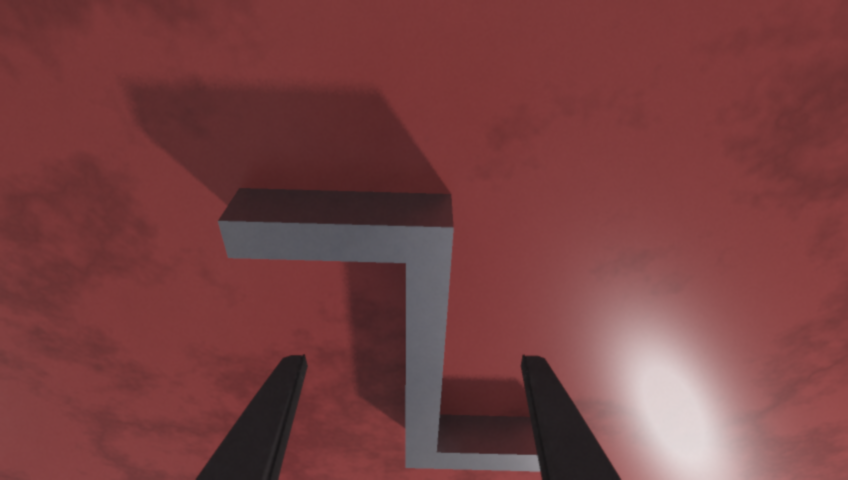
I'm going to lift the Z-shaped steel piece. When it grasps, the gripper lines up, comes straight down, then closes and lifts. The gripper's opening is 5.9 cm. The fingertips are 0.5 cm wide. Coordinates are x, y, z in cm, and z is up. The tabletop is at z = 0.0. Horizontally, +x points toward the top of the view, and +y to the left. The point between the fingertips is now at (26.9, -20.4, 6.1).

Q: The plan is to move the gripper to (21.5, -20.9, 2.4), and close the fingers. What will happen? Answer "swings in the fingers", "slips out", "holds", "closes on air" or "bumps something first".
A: closes on air

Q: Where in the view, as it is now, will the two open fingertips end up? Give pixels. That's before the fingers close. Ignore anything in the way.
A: (358, 374) and (503, 375)

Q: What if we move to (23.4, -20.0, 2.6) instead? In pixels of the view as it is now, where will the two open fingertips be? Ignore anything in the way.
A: (329, 346) and (485, 346)

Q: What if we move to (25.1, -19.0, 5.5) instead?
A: (274, 381) and (466, 381)

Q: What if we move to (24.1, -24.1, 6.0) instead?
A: (440, 417) and (631, 417)

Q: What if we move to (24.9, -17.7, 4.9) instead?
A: (240, 368) and (423, 368)

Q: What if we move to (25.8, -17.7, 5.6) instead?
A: (226, 369) and (423, 369)

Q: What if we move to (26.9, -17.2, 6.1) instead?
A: (192, 358) and (406, 358)

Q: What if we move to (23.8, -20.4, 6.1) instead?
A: (321, 424) and (509, 425)
